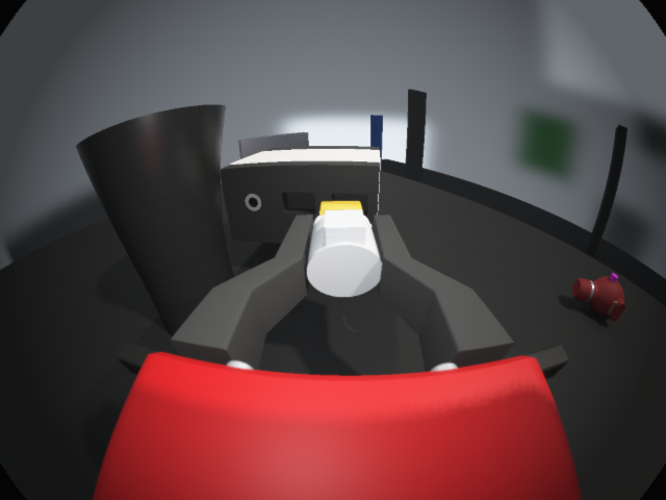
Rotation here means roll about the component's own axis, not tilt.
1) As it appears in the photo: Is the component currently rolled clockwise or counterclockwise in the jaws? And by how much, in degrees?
0°
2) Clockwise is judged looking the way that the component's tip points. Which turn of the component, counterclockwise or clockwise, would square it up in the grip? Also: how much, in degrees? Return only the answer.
0°
